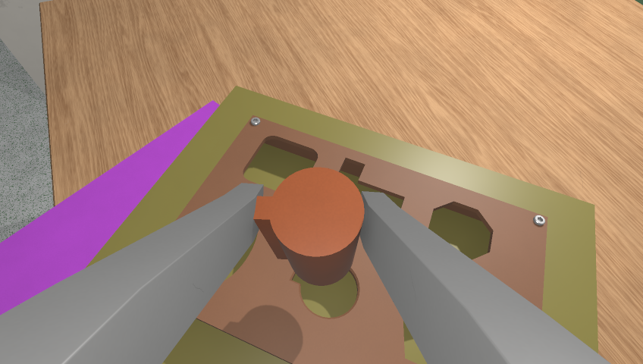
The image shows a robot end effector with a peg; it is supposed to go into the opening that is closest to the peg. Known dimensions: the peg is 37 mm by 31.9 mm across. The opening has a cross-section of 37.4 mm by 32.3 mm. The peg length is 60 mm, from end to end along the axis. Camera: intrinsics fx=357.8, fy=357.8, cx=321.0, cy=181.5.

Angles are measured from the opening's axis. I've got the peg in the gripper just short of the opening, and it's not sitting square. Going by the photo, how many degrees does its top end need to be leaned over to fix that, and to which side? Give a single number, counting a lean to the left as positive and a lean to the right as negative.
-3°

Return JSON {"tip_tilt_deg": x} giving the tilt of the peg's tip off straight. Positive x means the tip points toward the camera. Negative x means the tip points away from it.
{"tip_tilt_deg": -10}

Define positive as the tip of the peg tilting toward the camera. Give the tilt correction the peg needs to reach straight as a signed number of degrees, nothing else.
10

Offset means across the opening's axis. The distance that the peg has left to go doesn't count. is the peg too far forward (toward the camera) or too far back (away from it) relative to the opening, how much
too far back, 5.0 mm

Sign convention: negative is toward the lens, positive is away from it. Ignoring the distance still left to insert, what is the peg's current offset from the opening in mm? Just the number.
5.0

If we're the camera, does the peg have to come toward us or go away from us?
toward us

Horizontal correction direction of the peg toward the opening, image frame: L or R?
R

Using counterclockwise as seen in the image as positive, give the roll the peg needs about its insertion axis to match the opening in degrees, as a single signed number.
-20
